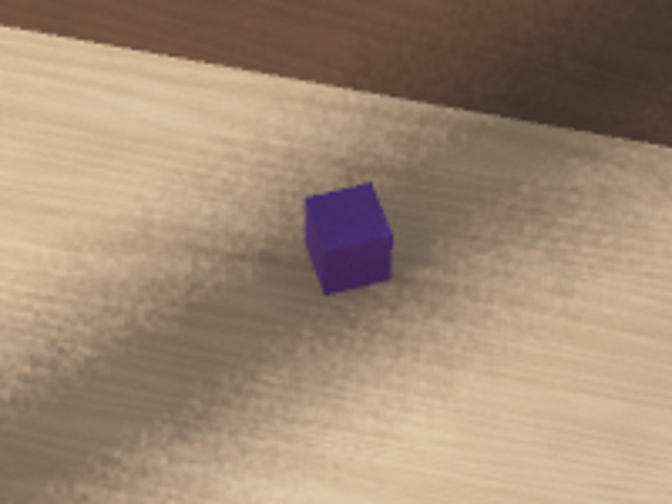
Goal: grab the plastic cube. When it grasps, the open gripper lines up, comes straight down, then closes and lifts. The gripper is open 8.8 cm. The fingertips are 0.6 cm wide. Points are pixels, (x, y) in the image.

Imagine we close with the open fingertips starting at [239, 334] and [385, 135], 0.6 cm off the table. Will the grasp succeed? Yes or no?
No
